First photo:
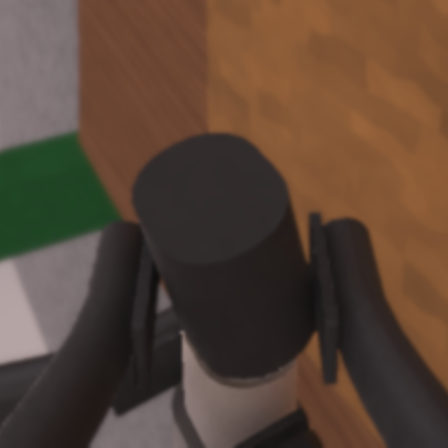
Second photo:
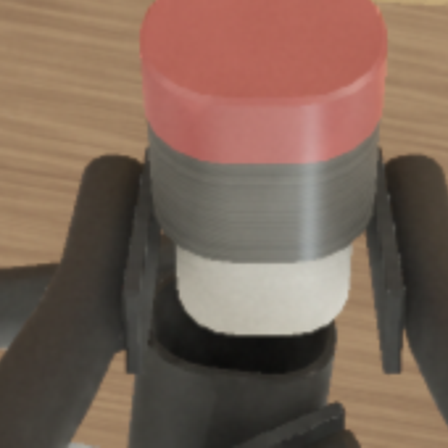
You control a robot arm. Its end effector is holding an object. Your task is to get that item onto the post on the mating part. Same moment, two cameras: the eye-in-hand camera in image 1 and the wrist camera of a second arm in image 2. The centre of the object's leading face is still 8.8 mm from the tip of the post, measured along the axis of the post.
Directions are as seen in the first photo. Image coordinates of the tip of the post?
[238, 338]
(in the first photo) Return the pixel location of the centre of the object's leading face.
[245, 306]
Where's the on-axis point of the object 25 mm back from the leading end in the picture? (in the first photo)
[210, 199]
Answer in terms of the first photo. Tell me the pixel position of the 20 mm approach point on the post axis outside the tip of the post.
[237, 237]
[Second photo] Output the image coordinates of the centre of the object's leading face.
[239, 320]
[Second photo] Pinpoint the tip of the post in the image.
[263, 275]
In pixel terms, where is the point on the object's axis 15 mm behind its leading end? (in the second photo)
[227, 416]
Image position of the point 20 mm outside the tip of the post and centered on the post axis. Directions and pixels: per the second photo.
[263, 371]
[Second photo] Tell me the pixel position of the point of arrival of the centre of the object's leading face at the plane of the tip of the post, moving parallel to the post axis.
[238, 276]
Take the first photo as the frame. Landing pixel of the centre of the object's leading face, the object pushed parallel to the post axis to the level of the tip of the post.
[245, 351]
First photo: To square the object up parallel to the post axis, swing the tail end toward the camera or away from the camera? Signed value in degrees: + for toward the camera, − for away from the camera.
-13
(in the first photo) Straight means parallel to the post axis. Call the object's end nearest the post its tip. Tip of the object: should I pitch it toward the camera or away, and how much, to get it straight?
Toward, 13°
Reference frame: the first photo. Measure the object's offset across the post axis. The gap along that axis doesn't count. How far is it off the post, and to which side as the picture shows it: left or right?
1.1 mm to the right
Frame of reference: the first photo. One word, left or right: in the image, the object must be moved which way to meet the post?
left
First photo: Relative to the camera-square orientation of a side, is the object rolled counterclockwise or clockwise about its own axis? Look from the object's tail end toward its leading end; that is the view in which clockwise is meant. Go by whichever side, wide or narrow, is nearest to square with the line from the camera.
Counterclockwise
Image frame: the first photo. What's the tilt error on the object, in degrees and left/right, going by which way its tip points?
12° right
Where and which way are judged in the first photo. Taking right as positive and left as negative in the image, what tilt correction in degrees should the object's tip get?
-12°
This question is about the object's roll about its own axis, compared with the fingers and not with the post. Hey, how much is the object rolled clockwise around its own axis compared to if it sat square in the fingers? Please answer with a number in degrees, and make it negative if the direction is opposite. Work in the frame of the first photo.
-29
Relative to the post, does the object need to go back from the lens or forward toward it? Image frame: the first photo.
Back from the lens, 2.9 mm.
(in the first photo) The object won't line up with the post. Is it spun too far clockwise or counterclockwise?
It's spun 3° too far counterclockwise.
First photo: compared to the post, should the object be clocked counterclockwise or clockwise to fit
clockwise
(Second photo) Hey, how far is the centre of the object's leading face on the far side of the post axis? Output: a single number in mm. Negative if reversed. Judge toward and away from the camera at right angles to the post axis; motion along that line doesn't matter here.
-0.2
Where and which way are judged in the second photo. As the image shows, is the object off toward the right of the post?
No
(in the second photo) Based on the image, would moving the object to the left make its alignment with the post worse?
Yes
